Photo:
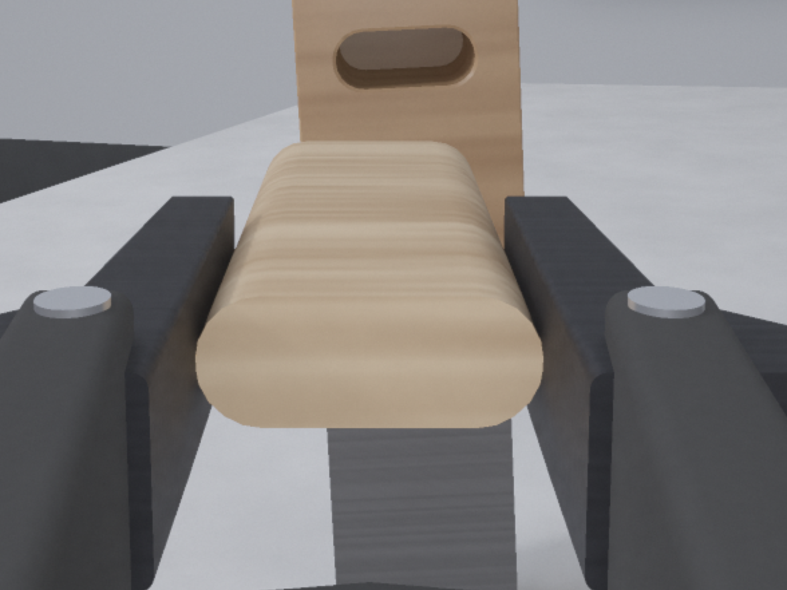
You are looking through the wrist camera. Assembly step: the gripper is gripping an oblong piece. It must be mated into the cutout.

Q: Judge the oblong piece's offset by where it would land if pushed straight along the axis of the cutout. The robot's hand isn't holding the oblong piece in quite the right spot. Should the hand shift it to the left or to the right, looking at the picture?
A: It should shift it to the right.
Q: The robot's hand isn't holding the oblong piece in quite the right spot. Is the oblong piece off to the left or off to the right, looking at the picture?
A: It's off to the left.
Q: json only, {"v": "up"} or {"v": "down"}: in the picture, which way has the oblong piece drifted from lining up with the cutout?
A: {"v": "down"}
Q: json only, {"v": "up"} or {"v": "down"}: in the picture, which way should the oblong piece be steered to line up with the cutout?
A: {"v": "up"}
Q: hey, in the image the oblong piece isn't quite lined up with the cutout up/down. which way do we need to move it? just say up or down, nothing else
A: up
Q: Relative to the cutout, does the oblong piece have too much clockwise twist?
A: Yes.
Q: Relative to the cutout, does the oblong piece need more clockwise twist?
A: No.
